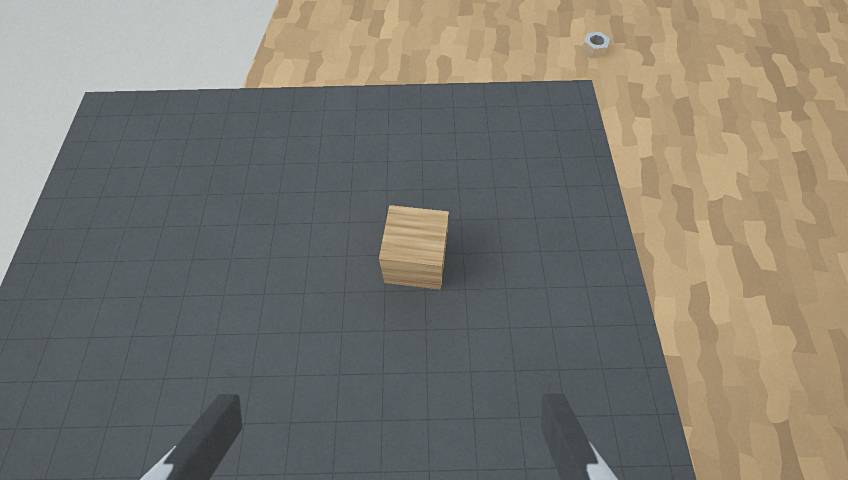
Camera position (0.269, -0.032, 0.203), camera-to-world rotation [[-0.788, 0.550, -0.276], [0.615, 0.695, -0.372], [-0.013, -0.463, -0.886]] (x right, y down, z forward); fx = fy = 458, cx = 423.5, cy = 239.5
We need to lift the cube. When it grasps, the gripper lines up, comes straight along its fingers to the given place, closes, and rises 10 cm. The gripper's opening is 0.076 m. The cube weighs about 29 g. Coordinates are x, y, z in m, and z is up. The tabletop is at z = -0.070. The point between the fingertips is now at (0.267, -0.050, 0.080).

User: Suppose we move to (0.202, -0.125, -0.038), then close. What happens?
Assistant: It's held firmly, and lifts cleanly.

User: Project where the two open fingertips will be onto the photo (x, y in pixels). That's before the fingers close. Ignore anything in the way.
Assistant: (355, 257) and (486, 256)

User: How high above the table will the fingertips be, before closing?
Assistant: 0.032 m

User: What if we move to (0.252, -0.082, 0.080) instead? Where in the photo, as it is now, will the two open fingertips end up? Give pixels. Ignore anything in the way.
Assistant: (235, 285) and (497, 283)

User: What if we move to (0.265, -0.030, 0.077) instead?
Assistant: (294, 475) and (603, 475)

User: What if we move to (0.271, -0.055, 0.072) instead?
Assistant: (231, 408) and (512, 407)

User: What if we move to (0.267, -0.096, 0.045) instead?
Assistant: (218, 318) and (429, 317)

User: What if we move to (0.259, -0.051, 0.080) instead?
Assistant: (269, 387) and (560, 387)

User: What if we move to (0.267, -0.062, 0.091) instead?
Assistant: (202, 365) and (517, 365)

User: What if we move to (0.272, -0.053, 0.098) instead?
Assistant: (187, 402) and (534, 402)

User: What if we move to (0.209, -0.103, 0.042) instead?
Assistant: (343, 222) and (531, 220)
